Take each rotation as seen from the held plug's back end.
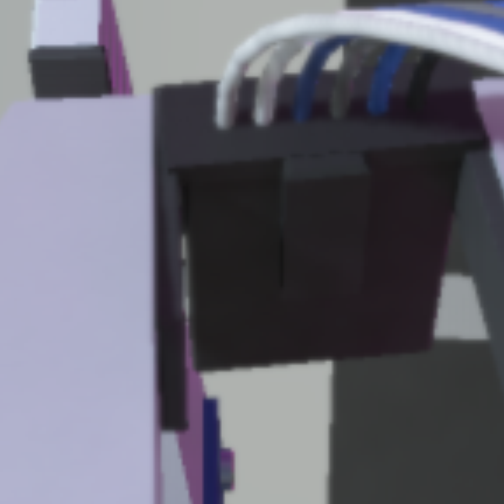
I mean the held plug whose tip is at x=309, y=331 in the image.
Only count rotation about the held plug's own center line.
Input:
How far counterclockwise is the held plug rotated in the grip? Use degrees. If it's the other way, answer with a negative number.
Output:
3
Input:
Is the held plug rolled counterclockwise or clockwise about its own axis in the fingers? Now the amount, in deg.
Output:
counterclockwise, 3 degrees
